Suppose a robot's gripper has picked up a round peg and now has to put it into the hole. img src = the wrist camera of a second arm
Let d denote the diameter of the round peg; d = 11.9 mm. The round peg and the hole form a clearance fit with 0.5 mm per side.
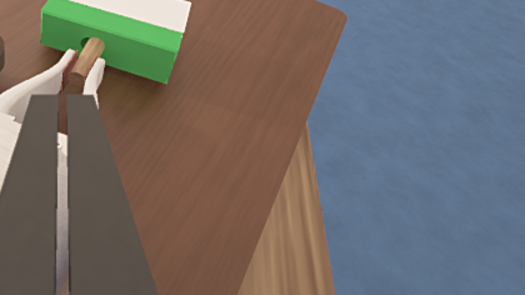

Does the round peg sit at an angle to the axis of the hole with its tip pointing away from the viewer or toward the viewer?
Away
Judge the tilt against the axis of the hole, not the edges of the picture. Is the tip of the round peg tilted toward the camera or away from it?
away
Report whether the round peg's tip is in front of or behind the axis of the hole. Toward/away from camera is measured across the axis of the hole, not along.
In front
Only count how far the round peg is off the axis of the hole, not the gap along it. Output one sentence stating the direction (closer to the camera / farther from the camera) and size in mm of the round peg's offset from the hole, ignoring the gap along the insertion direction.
The round peg is 4 mm closer to the camera.
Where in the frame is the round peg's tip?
x=95, y=45
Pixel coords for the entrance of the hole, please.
x=89, y=45
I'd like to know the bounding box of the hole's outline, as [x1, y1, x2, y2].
[80, 37, 98, 52]
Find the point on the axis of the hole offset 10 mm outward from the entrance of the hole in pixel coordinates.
x=84, y=54
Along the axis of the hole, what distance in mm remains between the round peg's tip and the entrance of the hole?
1 mm
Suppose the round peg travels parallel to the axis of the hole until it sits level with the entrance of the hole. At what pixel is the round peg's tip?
x=96, y=44
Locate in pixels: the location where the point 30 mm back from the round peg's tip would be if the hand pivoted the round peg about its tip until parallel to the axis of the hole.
x=81, y=75
